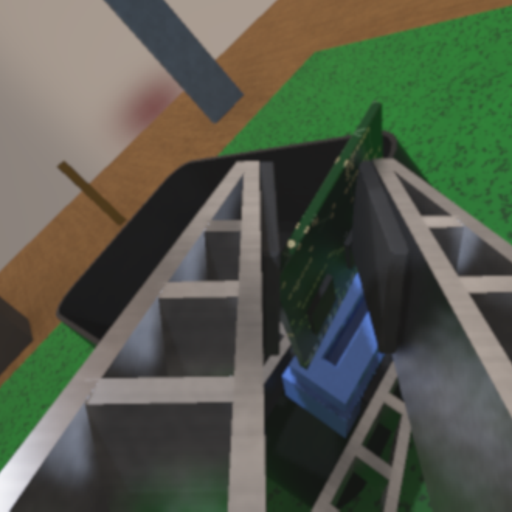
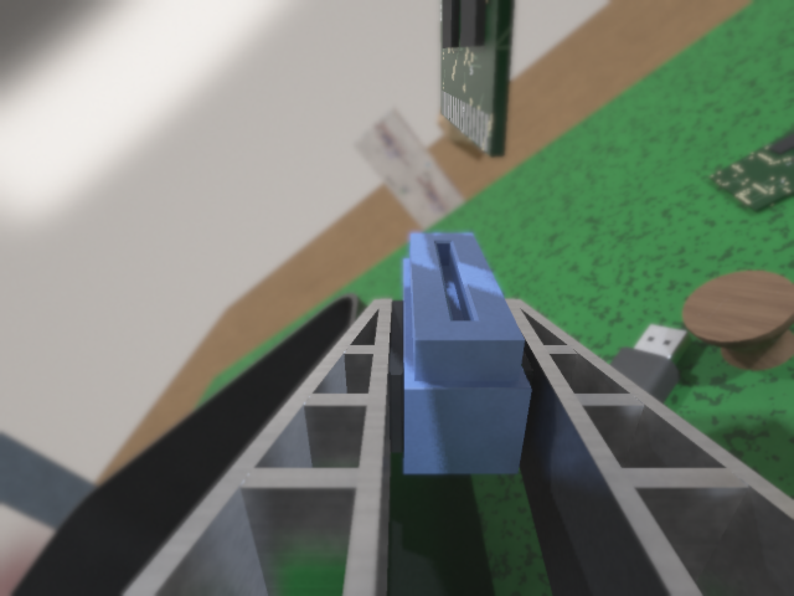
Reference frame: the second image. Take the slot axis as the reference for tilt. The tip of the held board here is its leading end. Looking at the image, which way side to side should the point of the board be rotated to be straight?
Left

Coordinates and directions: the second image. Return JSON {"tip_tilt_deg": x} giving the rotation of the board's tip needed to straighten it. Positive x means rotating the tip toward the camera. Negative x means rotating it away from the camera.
{"tip_tilt_deg": 4}

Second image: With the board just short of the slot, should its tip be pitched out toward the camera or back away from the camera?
Out toward the camera

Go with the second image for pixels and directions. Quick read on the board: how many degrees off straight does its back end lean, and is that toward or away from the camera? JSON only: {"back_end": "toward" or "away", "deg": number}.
{"back_end": "toward", "deg": 4}

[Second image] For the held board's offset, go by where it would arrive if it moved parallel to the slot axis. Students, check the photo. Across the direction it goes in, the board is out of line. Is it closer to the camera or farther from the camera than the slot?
Closer

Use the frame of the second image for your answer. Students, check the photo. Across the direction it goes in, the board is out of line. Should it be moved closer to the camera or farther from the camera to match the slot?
Farther

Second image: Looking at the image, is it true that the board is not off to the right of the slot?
No

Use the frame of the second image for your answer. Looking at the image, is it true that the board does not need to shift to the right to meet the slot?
Yes
